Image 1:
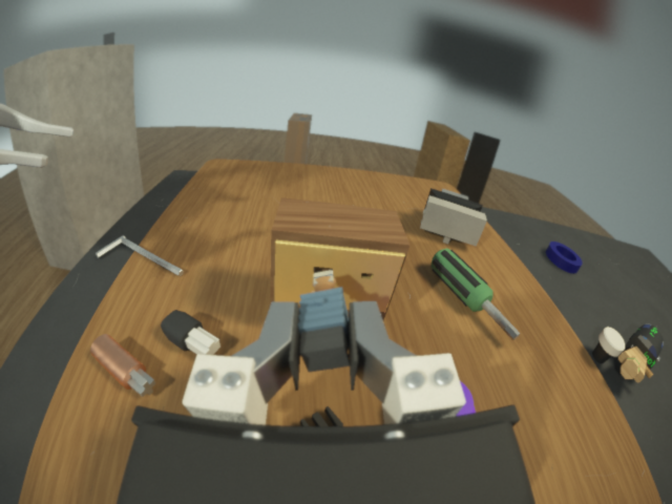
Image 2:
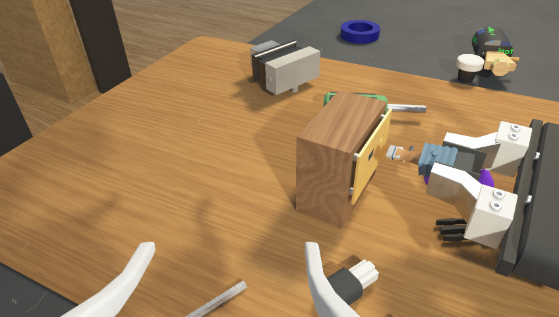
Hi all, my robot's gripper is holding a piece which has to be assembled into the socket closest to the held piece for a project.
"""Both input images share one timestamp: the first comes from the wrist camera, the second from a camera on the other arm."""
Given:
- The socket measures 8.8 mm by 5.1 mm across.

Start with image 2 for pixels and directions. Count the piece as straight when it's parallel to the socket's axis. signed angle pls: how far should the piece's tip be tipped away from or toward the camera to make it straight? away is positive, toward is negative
-4°
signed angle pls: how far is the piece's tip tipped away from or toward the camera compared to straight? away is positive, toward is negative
+4°
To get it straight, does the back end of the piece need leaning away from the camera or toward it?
Away from the camera
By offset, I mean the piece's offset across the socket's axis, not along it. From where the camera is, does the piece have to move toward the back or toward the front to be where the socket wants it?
back
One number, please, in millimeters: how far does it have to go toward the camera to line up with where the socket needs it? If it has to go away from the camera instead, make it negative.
-3.8 mm
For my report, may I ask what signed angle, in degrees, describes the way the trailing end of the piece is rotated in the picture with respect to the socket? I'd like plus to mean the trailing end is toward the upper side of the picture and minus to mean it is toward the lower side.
+5°
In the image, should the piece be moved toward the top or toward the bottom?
Bottom
